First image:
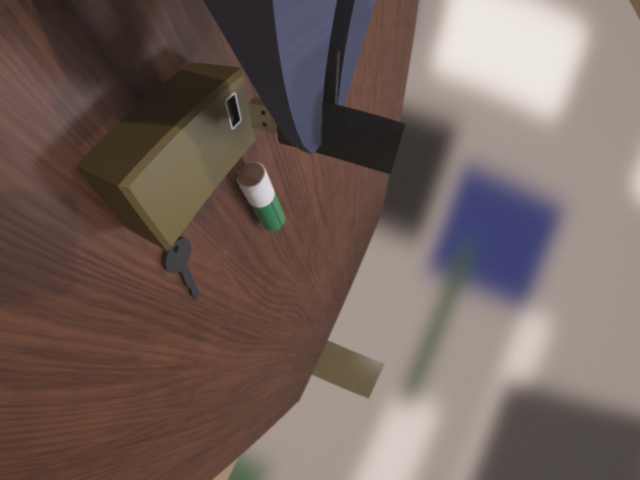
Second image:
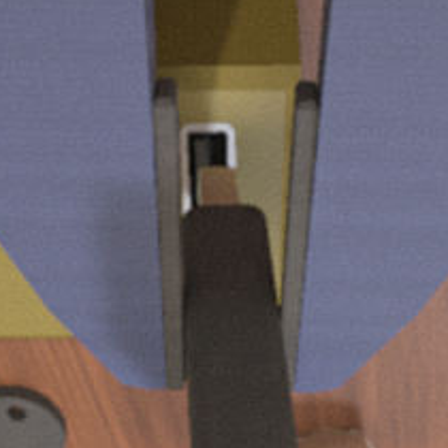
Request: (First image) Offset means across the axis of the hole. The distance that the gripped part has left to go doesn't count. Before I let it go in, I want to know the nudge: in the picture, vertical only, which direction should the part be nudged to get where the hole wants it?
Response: Down
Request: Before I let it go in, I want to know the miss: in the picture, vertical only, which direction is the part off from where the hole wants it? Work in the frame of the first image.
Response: Up
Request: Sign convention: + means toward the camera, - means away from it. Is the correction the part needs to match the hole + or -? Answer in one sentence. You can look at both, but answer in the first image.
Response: The correction is +.
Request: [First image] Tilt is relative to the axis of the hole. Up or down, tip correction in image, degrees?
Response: Up 2°
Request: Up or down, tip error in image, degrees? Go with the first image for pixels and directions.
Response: Down 2°
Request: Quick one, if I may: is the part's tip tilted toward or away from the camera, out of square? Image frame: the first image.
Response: Toward
